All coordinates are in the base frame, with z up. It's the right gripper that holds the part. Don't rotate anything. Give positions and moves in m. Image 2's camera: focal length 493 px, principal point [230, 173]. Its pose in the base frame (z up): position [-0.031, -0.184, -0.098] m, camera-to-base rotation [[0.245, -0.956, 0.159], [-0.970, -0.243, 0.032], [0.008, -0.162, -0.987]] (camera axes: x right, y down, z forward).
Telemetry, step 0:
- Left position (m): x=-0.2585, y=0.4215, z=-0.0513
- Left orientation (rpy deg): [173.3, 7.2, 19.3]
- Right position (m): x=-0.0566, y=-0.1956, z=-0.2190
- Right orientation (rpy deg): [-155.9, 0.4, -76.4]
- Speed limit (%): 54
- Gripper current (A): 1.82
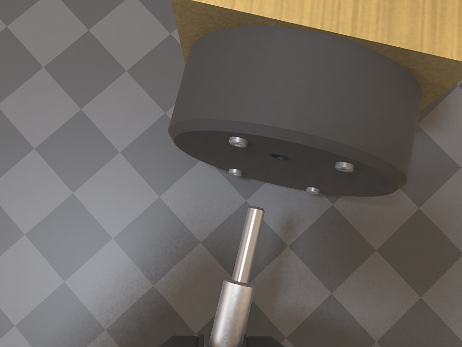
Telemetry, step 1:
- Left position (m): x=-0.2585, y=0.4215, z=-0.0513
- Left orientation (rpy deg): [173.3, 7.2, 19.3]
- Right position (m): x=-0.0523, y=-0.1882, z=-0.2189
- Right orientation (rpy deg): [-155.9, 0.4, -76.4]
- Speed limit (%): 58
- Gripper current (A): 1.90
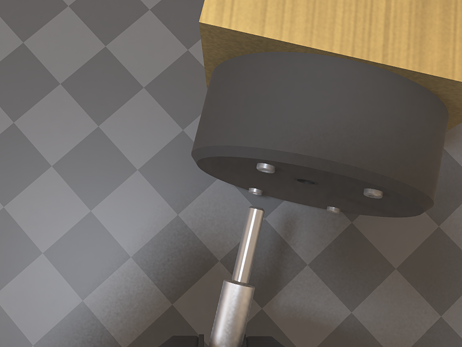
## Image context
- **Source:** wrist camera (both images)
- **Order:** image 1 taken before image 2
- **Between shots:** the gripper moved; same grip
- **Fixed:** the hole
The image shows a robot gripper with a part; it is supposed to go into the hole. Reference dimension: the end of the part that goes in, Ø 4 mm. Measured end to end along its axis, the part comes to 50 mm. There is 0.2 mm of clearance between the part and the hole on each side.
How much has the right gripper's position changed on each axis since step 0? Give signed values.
x=0.0043, y=0.0074, z=0.0001
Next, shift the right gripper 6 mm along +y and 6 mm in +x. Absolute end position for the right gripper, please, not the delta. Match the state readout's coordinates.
x=-0.0463, y=-0.1822, z=-0.2189
